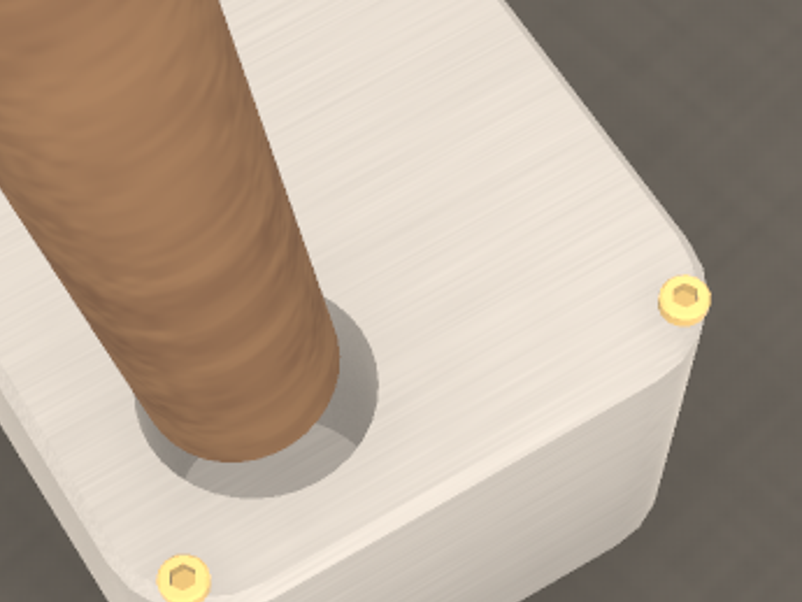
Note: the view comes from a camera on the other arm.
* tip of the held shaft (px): [238, 365]
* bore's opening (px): [256, 387]
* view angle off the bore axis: 31.1 deg
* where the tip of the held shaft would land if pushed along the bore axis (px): [247, 408]

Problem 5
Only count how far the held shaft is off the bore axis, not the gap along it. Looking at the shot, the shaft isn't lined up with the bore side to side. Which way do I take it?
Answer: Right

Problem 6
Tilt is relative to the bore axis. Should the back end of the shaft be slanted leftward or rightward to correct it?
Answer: It should be slanted rightward.

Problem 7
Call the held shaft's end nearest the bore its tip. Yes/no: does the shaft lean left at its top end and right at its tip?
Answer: yes

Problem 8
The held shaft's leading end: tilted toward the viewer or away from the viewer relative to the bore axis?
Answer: away

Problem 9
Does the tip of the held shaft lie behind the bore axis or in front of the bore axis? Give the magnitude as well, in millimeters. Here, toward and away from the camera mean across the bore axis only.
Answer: in front, 2.3 mm

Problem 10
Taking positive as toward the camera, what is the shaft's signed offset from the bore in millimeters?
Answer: +2.3 mm
